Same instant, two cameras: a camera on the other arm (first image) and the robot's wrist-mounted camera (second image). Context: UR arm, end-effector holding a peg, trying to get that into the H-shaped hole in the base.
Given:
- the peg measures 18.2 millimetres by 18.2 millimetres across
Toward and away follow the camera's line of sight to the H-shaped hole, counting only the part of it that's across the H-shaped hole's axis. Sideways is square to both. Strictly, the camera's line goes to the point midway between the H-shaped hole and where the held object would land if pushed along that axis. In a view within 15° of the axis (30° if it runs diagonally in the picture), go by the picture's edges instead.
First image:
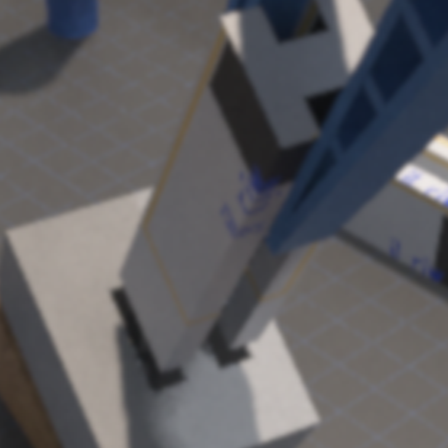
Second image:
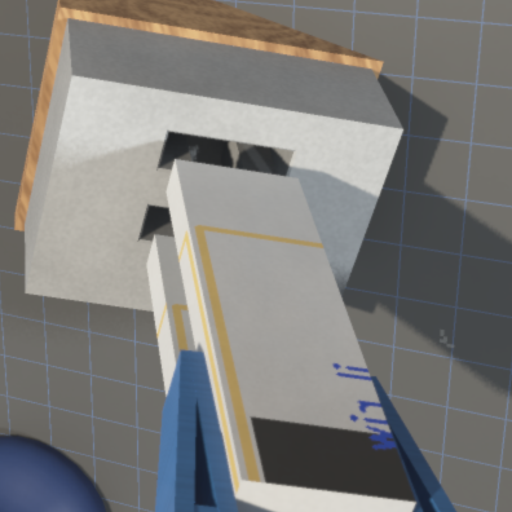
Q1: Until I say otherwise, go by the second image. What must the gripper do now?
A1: It's lined up and straight, so push it straight in.

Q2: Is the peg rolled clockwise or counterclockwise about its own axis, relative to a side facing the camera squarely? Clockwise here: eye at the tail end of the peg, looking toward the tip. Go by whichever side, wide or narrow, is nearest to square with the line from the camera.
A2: Clockwise
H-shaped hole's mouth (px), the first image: (181, 324)
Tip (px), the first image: (188, 307)
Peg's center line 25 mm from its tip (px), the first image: (228, 231)
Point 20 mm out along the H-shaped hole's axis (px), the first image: (210, 268)
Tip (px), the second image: (221, 222)
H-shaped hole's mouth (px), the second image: (215, 197)
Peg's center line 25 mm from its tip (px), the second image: (246, 323)
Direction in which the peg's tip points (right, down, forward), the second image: [-0.02, -0.52, 0.86]
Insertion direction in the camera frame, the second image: [-0.02, -0.52, 0.85]
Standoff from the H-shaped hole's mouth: 6.6 mm
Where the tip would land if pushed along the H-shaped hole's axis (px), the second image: (215, 198)
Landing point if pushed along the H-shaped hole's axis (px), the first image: (179, 325)

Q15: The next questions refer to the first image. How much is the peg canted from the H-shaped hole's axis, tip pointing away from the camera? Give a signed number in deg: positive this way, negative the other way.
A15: 0
